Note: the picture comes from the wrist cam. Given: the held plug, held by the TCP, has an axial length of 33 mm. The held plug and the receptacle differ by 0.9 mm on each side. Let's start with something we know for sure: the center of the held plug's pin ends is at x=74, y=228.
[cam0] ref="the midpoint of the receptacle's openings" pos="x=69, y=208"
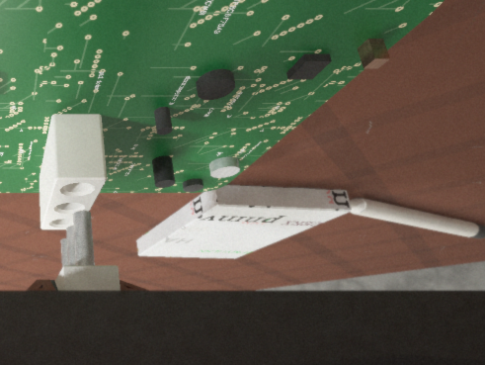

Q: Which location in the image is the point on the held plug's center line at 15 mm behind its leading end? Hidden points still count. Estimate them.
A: x=77, y=279

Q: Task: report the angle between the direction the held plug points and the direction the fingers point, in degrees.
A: 58°

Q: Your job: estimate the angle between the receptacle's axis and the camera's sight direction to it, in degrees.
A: 69°

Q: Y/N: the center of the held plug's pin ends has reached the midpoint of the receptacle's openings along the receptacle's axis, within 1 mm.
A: Yes

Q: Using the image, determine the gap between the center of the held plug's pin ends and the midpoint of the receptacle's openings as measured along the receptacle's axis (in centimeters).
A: 0.02 cm

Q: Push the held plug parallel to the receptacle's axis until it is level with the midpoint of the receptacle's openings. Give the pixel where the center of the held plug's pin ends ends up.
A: x=74, y=227

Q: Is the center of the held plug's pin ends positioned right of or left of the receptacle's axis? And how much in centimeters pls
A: Right, 0.11 cm

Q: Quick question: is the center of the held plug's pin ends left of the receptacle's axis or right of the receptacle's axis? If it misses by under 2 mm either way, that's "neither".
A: neither

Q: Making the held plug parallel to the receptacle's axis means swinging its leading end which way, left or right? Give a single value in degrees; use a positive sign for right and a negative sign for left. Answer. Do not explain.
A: 0

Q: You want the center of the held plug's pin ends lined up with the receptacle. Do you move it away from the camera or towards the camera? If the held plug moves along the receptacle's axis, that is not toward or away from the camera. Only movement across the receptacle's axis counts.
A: Towards

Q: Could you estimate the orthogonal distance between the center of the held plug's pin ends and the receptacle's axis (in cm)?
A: 1.62 cm
